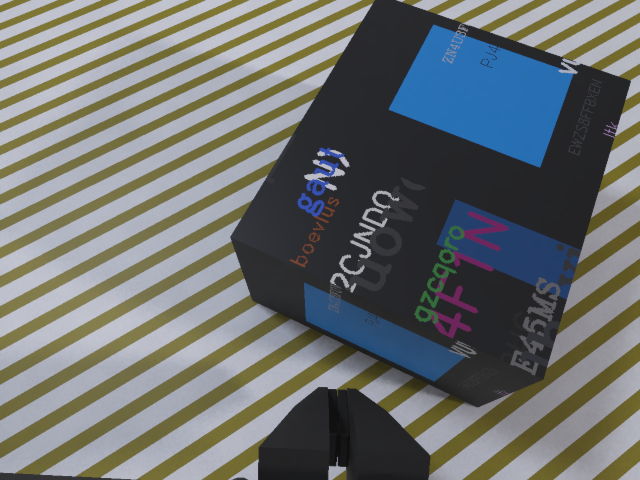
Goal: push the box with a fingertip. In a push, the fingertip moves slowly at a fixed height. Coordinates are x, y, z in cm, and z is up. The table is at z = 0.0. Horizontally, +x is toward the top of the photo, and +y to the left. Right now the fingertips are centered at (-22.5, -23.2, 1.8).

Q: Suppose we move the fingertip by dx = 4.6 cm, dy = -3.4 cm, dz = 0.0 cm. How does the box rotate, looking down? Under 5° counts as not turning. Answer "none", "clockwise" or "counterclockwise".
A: counterclockwise

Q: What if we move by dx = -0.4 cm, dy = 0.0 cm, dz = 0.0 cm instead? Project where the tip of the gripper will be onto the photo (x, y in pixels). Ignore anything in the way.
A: (336, 419)

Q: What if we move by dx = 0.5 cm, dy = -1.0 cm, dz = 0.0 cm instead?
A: (372, 385)
